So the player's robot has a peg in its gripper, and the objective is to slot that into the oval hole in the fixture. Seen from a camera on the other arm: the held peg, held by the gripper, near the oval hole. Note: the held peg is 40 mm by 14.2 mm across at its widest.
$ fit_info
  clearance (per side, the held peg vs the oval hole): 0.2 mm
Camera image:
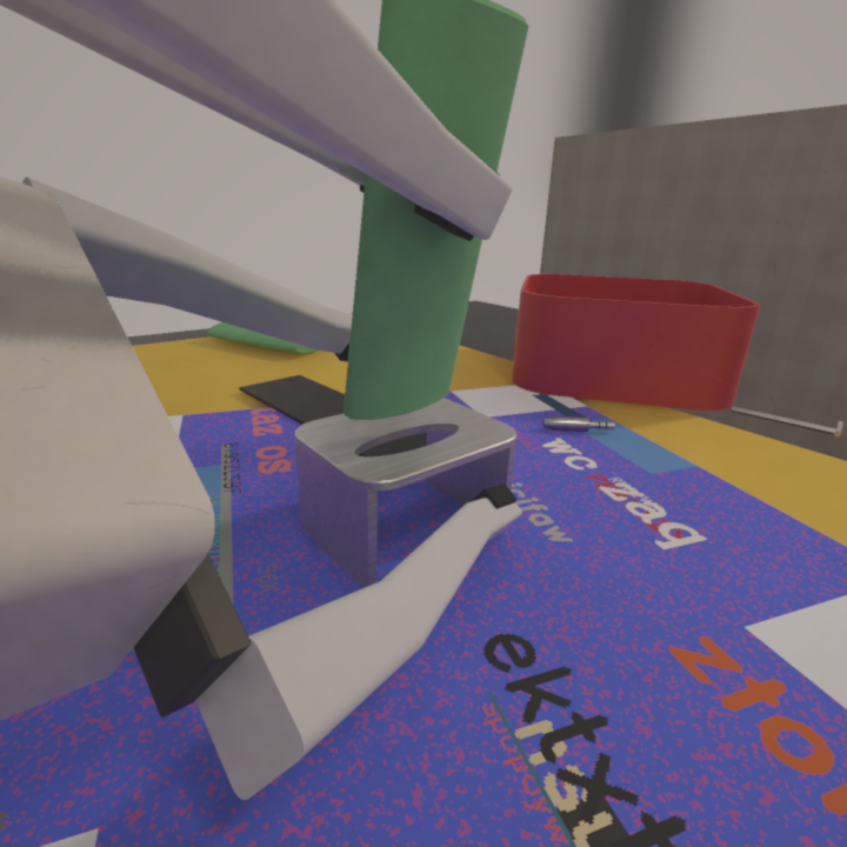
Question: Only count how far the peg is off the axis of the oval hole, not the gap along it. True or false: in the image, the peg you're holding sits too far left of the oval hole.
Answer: True
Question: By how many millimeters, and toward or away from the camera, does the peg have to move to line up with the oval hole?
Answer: 2.7 mm away from the camera.
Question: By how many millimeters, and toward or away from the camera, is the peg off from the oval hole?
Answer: 2.7 mm toward the camera.
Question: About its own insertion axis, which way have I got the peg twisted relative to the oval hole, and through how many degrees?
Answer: Counterclockwise, through 3 degrees.
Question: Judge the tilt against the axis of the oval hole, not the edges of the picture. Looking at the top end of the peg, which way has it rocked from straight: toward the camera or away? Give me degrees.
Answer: Toward the camera, 10°
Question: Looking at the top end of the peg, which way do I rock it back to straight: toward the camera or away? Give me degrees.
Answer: Away from the camera, 10°
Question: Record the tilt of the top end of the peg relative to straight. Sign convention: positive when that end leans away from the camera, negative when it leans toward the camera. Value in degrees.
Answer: -10°
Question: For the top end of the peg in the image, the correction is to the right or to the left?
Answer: left
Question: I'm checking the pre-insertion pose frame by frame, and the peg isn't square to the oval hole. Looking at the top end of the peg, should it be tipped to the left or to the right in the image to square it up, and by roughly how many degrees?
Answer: To the left, about 7°
